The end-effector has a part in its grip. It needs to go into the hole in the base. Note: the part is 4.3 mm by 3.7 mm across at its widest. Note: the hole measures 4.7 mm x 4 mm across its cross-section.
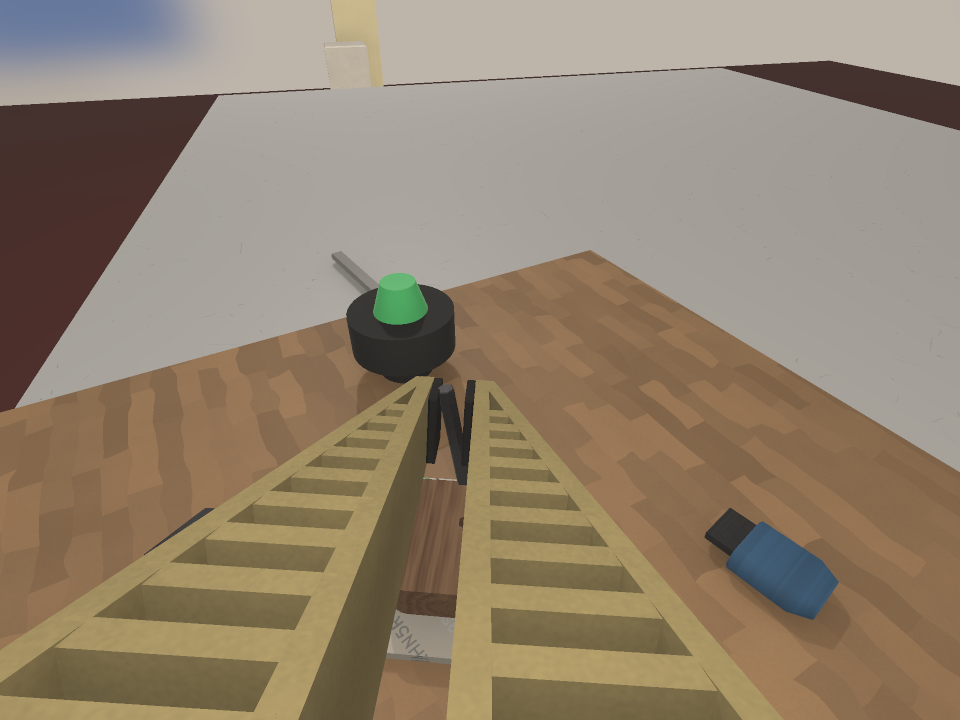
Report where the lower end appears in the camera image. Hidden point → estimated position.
(464, 480)
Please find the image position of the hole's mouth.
(466, 522)
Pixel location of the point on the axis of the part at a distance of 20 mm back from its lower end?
(452, 423)
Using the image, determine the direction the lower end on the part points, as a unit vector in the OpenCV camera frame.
[0.13, 0.83, 0.54]
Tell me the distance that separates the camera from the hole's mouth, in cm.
16.2 cm
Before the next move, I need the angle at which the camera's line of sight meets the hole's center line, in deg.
36
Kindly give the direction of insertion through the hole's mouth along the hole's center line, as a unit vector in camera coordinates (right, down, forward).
[0.01, 0.80, 0.60]
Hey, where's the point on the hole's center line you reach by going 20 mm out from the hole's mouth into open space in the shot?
(464, 476)
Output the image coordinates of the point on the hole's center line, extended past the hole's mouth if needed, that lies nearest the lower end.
(464, 480)
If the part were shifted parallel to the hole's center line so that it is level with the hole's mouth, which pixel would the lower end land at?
(466, 522)
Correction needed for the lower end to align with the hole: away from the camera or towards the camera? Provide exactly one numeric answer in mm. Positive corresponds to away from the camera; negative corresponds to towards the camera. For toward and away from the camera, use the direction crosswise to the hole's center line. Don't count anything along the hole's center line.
0.1
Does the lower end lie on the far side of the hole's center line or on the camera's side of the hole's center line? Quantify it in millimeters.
0.1 mm to the camera's side
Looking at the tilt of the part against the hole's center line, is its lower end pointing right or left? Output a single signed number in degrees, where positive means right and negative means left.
7
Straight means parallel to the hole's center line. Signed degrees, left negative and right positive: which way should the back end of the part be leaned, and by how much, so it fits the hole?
+7°
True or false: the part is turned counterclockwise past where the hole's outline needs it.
True
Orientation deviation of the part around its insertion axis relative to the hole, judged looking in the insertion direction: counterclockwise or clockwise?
counterclockwise
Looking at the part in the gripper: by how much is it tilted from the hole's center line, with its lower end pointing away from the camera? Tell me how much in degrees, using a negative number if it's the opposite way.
-5
